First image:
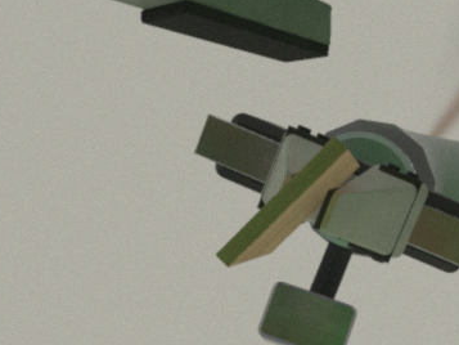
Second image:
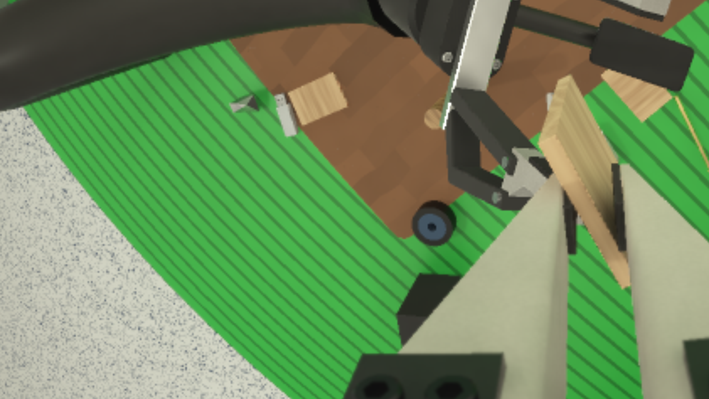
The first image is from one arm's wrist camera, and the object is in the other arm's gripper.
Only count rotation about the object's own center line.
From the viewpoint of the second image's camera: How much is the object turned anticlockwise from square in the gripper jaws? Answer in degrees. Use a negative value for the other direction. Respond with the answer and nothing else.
23

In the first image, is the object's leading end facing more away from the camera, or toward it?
Toward

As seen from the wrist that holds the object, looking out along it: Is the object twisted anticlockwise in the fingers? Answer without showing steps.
Yes
